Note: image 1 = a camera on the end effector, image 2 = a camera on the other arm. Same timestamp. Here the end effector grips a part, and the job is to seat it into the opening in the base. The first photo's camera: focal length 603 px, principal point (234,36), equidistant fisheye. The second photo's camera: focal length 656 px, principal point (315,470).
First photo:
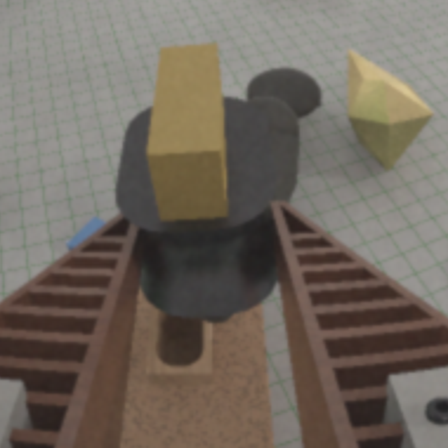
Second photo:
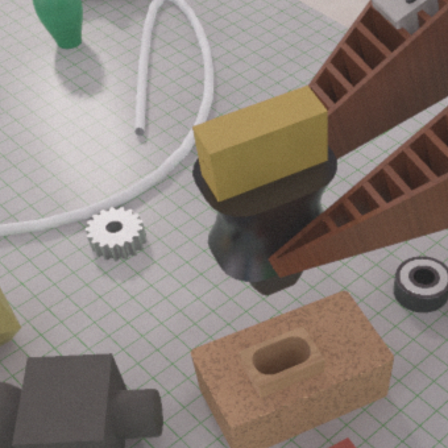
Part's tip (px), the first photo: (216,299)
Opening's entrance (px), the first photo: (180,332)
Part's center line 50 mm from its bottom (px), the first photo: (195,160)
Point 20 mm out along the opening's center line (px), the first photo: (173,298)
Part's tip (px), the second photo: (276,282)
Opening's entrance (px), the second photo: (281,355)
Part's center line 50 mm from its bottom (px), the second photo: (265,171)
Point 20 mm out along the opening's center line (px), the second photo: (279,321)
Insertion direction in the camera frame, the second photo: [-0.01, 0.47, 0.88]
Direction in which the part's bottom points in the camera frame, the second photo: [0.02, 0.42, 0.91]
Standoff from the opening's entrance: 26.8 mm
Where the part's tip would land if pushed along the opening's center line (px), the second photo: (279,329)
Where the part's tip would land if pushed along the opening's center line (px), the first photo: (220,345)
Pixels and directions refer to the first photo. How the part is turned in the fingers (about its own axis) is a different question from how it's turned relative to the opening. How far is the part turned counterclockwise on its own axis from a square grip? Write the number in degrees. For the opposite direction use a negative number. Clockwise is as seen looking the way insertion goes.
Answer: 0
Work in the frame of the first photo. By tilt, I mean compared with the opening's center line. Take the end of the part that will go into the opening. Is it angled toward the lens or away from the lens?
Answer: Toward the lens
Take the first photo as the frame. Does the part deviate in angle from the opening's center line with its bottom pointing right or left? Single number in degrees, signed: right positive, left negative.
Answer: 2
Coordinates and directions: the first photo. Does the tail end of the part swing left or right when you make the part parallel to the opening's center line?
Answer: Right
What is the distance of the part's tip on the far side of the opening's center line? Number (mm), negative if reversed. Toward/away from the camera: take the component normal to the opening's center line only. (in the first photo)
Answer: -6.4
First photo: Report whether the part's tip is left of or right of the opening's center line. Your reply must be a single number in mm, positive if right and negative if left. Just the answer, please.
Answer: 11.6
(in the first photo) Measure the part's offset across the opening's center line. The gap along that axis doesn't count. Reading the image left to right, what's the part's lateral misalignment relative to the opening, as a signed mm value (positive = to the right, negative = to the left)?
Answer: +11.6 mm
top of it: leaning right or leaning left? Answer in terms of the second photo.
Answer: left
